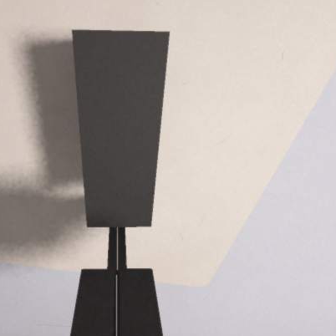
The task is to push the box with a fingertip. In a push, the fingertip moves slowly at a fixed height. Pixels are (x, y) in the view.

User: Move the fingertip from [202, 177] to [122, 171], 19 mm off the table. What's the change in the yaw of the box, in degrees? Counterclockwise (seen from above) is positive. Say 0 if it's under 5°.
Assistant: -19
